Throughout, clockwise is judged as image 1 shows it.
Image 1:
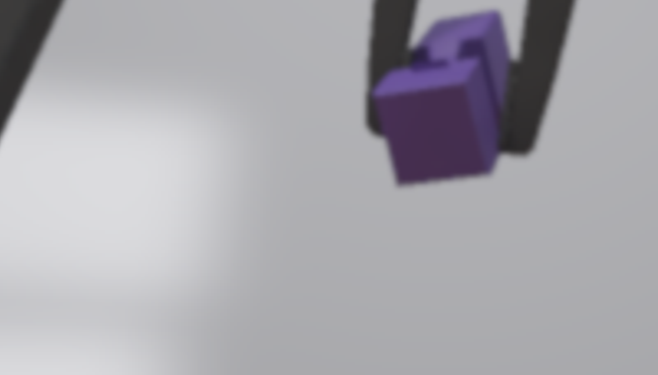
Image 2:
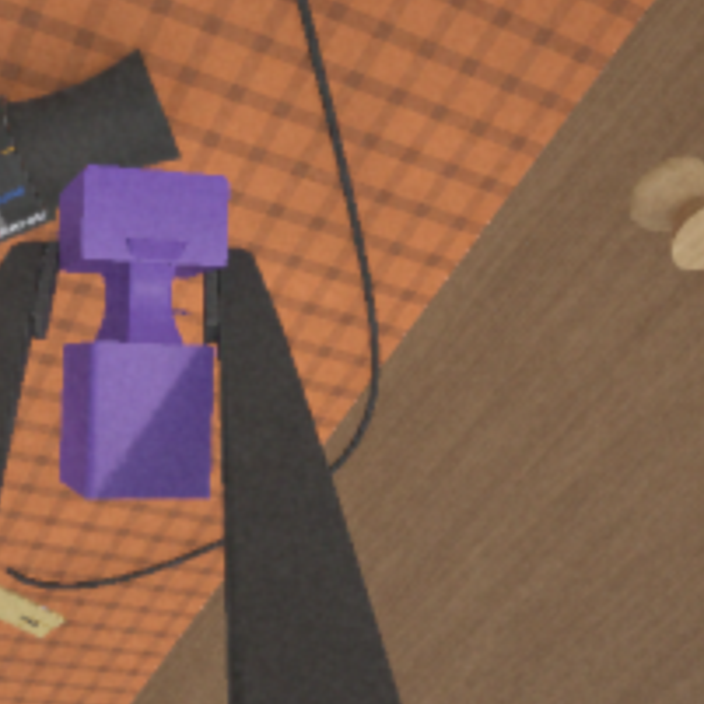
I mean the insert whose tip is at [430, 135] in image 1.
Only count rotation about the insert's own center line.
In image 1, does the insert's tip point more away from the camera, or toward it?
Toward
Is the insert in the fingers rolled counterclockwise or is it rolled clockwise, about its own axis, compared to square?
Counterclockwise
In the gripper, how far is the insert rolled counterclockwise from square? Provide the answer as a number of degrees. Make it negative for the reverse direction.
15
